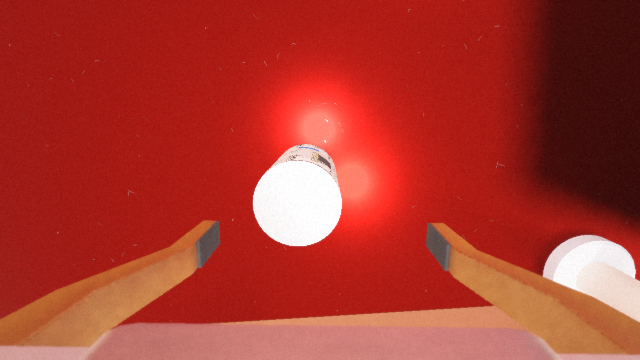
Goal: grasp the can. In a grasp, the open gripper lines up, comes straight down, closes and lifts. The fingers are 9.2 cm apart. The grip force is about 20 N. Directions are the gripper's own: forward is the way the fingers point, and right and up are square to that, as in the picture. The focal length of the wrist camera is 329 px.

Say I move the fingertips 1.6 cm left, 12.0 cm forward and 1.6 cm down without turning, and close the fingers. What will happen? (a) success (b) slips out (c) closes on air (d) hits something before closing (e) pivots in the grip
a
